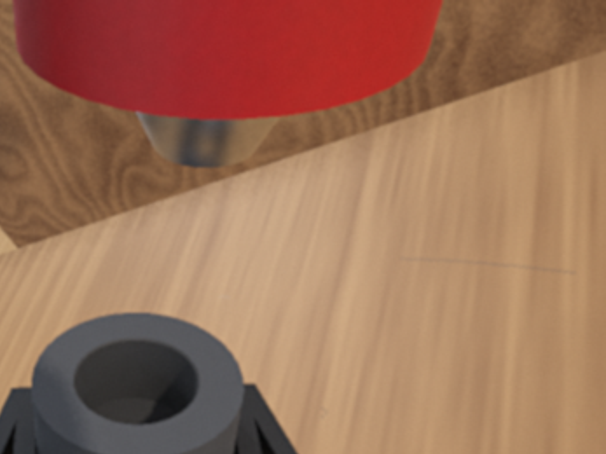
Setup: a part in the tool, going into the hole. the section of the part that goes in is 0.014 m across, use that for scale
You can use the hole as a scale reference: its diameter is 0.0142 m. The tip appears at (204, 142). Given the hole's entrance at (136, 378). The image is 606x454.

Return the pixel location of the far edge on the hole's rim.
(140, 339)
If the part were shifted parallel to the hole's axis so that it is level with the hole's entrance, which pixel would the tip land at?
(184, 356)
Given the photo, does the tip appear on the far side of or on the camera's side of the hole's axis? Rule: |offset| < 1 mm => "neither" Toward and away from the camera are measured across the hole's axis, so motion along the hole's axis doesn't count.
far side
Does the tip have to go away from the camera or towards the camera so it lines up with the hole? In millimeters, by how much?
towards, 4.4 mm
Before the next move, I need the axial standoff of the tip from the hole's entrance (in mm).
27.0 mm
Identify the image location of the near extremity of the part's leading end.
(204, 168)
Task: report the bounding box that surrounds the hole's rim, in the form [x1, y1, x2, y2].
[75, 339, 198, 423]
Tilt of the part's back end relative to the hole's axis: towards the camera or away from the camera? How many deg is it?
0°
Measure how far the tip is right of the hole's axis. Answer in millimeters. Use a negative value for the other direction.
5.4
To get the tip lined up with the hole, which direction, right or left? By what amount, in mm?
left, 5.4 mm
